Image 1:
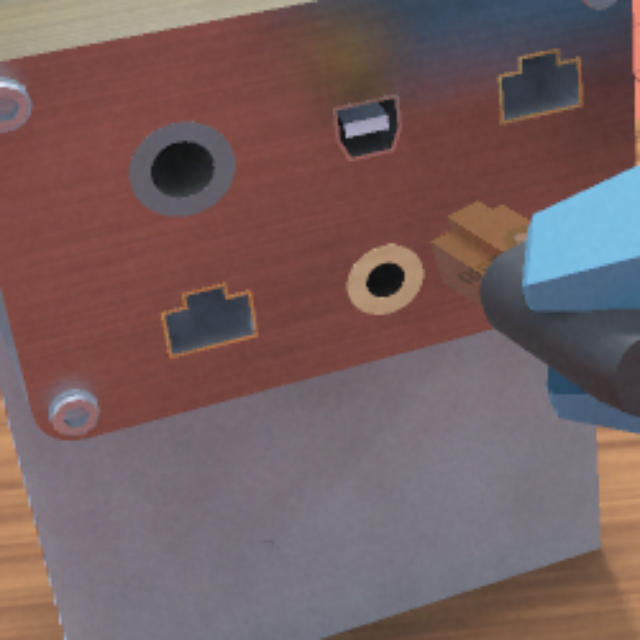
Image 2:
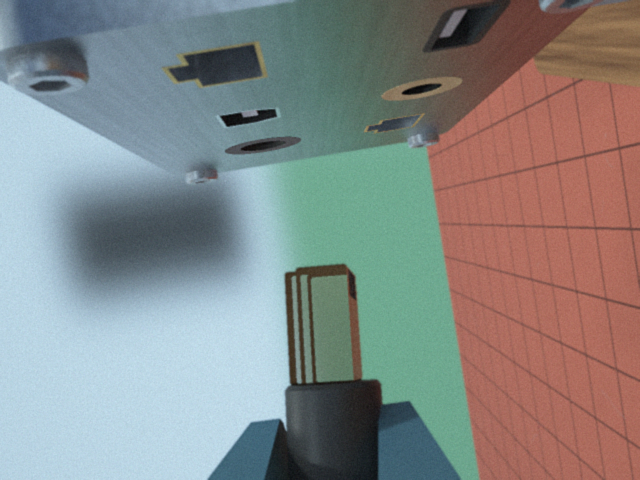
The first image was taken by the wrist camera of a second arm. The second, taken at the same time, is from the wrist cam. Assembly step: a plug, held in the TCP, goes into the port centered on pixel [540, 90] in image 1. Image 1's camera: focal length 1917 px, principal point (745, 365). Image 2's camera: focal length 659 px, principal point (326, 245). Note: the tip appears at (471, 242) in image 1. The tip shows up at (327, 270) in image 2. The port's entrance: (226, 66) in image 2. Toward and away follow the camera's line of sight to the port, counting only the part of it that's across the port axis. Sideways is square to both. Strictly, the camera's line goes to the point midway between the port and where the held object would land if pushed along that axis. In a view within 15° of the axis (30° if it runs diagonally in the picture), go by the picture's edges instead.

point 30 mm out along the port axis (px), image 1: (627, 182)
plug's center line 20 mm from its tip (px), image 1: (550, 293)
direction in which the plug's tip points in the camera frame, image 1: [-0.61, -0.37, 0.70]
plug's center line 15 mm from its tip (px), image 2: (333, 382)
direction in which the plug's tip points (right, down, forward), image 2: [-0.06, -0.98, 0.18]
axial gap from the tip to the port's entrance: 23.8 mm
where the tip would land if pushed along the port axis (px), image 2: (298, 100)
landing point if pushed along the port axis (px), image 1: (411, 165)

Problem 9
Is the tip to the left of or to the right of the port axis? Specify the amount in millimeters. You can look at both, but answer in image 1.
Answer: 21.4 mm left

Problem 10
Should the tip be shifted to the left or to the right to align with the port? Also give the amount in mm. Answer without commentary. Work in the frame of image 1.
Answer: 21.4 mm right

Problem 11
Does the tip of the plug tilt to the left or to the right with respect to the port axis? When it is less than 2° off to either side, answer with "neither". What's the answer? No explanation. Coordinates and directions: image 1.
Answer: left

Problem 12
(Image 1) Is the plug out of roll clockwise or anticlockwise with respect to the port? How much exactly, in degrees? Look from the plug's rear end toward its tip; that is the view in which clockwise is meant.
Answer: 9° anticlockwise

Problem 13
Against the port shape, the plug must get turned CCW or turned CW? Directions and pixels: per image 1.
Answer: CW
